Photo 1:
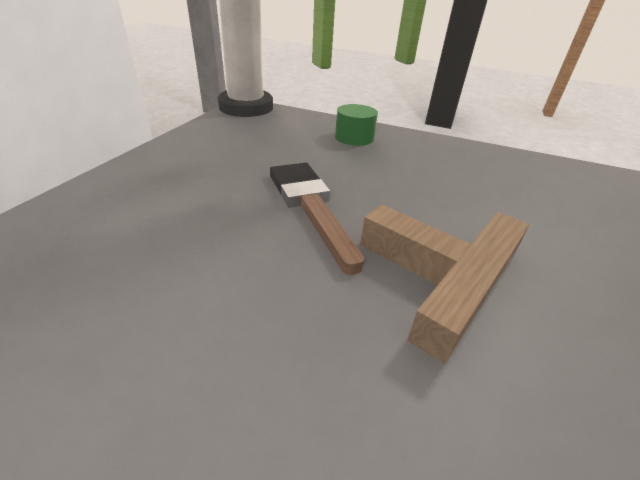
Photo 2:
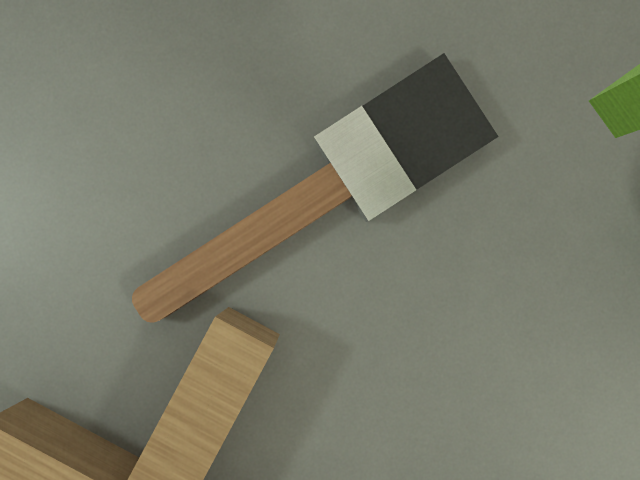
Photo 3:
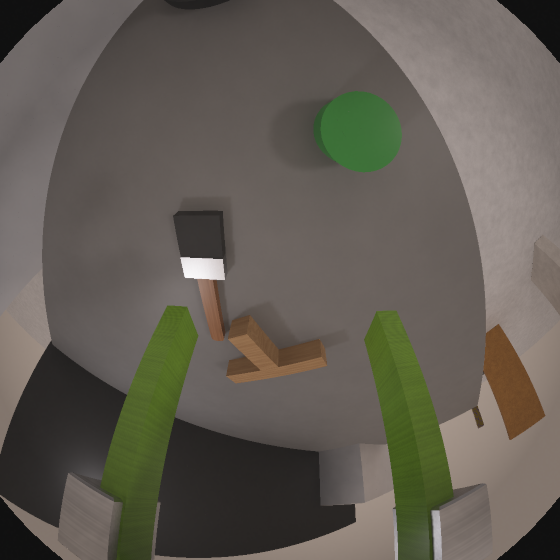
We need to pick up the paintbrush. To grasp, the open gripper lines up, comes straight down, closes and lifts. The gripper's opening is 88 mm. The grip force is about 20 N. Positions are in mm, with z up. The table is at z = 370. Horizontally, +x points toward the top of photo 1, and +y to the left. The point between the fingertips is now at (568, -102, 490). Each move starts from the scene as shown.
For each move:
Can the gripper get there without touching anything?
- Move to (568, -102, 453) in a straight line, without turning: Yes.
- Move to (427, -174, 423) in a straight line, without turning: Yes.
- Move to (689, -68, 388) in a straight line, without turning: No.
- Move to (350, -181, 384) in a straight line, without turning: No.
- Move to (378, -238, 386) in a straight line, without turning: No.
